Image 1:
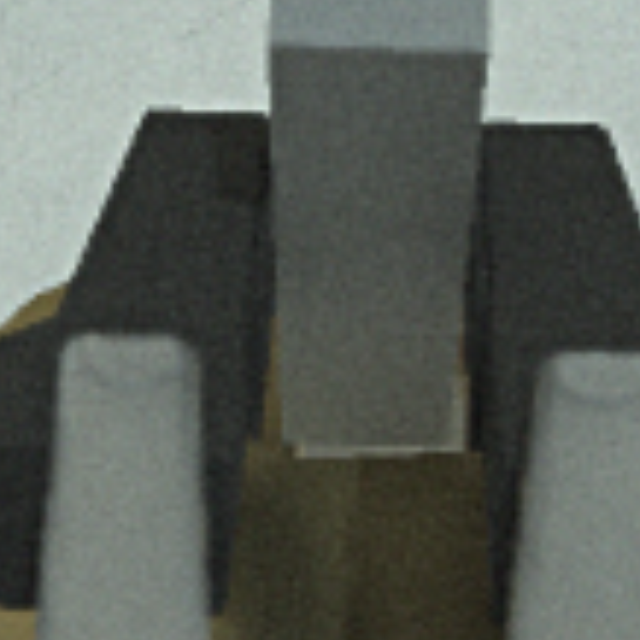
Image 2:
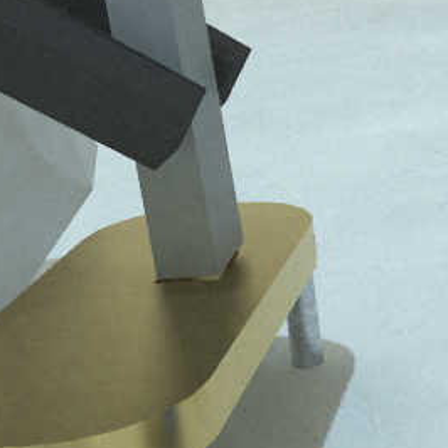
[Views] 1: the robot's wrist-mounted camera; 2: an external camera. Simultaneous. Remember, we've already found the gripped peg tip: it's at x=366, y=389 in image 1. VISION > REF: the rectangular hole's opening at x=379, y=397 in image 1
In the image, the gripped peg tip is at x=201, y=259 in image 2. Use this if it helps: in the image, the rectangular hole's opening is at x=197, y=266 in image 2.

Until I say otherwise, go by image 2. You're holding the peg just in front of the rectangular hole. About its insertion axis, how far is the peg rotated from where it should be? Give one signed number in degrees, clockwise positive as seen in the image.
+3°
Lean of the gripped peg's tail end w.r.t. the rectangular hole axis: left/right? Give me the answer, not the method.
left
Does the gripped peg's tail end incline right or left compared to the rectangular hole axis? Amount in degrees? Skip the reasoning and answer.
left, 3°
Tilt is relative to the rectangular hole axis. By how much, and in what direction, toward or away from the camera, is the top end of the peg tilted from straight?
4° toward the camera
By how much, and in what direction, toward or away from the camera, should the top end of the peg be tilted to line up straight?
4° away from the camera
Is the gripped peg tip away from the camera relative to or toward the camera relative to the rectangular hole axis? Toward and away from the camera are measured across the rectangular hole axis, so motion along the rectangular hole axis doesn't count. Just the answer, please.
away
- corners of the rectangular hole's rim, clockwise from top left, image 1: x=296, y=345, x=459, y=338, x=465, y=451, x=297, y=459
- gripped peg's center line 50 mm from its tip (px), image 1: x=379, y=4
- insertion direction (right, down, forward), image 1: [0.07, 0.56, 0.83]
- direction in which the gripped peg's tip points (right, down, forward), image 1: [0.00, 0.54, 0.84]
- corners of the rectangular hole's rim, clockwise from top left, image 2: x=178, y=255, x=240, y=251, x=218, y=279, x=152, y=283
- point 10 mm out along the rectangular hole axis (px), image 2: x=188, y=197
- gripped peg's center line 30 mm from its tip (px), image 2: x=164, y=52
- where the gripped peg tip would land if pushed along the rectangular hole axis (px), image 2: x=202, y=264
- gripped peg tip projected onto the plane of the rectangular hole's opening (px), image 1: x=367, y=393
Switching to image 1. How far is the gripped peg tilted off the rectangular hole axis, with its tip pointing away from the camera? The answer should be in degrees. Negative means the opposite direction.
2
